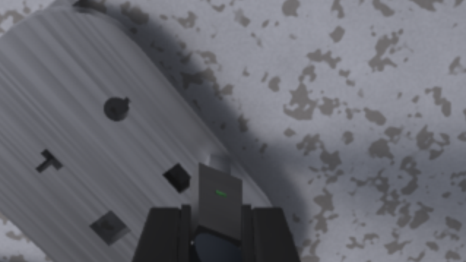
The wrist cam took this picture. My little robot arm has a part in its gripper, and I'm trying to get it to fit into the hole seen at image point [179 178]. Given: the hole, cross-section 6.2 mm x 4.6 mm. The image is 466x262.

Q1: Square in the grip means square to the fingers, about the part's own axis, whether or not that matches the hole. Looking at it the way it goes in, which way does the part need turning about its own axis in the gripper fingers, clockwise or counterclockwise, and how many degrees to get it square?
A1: 24.3° counterclockwise
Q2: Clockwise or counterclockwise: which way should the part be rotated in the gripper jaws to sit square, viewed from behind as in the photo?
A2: Counterclockwise
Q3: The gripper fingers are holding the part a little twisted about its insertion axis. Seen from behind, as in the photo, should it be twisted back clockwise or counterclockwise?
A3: Counterclockwise
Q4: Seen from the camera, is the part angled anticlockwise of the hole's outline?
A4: Yes
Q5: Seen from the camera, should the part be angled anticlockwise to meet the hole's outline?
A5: No
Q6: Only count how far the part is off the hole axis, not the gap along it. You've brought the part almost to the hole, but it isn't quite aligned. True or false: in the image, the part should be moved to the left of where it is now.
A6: True
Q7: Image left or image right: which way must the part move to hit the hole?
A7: Image left
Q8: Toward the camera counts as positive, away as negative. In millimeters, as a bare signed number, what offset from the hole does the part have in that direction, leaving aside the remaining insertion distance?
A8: 4.5
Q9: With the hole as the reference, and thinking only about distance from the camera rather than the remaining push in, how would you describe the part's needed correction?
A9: Further from the camera
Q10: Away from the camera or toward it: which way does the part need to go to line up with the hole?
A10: away
